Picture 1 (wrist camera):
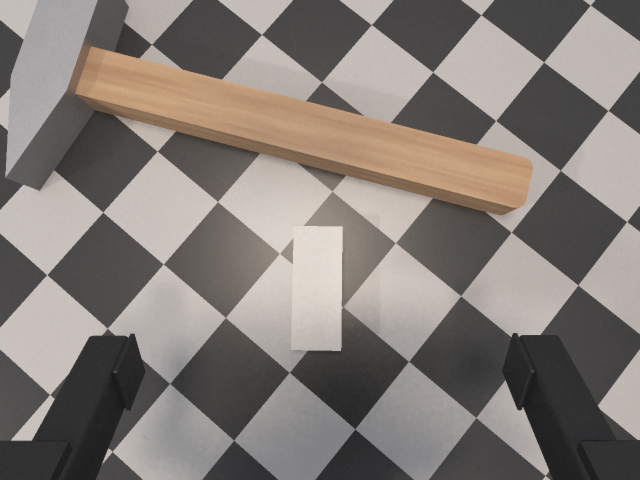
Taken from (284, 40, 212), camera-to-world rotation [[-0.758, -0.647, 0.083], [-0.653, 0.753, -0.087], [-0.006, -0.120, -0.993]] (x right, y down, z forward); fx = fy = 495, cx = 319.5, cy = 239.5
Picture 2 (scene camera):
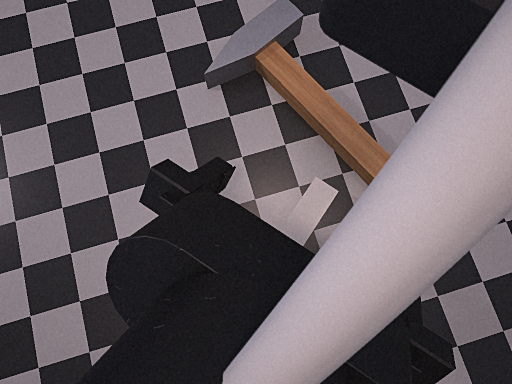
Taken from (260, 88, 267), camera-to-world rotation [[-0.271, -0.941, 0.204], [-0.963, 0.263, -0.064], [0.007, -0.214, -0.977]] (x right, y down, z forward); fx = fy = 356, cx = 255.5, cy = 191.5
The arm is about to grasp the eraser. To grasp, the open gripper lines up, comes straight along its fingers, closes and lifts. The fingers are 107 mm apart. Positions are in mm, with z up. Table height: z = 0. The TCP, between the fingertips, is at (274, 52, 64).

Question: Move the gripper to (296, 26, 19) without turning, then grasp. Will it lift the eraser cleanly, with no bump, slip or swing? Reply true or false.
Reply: false
